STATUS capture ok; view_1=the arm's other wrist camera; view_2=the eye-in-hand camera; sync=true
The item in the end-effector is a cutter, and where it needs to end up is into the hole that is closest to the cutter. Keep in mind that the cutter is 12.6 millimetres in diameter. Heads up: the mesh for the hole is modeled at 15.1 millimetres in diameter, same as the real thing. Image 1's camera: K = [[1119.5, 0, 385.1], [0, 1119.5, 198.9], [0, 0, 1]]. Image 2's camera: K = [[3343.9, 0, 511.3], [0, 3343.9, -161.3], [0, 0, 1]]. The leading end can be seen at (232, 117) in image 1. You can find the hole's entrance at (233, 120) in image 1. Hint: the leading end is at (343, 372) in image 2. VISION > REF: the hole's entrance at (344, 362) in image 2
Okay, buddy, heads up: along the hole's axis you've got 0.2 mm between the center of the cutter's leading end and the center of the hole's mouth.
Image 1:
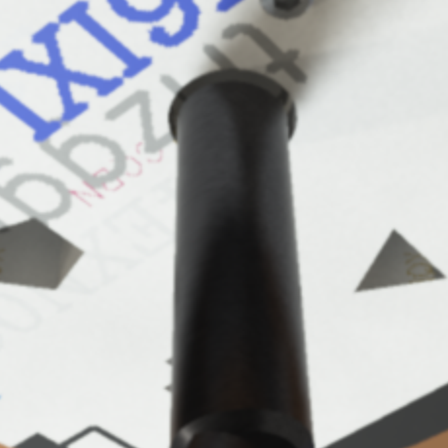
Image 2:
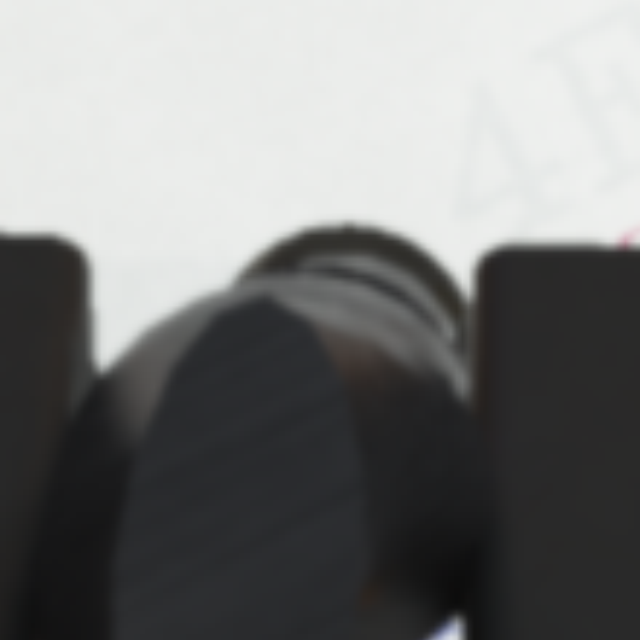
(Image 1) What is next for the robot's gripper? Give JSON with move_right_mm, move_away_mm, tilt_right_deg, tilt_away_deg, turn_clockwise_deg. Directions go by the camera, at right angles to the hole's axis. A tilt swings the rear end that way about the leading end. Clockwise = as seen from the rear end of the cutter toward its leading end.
{"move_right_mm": 0.1, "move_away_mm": 0.5, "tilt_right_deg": 0, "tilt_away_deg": 0, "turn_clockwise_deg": 0}
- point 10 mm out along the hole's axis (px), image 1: (234, 178)
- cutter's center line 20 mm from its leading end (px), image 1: (236, 240)
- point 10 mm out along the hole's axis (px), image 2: (340, 369)
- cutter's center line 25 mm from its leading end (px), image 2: (331, 395)
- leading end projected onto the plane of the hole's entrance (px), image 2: (343, 372)
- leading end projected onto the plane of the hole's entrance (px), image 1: (232, 116)
